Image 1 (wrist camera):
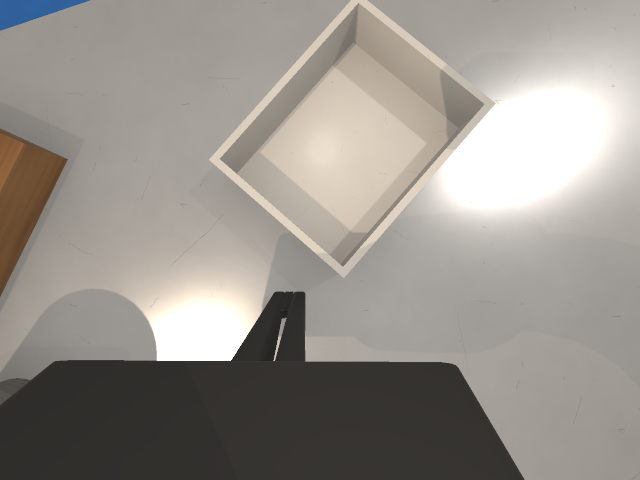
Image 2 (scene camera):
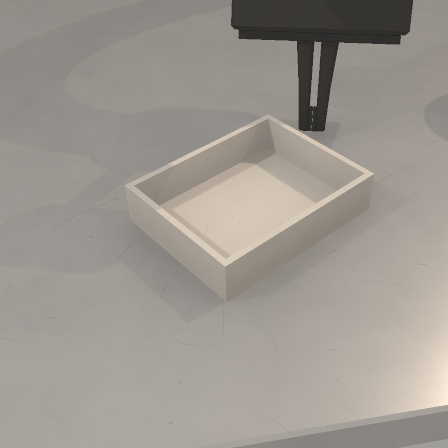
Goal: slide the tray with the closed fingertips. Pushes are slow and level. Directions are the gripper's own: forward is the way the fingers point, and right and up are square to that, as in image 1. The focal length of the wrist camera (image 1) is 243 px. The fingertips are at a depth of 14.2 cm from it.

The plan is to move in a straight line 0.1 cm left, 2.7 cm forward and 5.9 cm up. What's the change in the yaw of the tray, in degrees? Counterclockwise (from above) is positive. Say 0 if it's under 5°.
-13

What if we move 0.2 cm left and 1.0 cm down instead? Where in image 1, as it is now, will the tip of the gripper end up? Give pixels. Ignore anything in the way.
(287, 309)
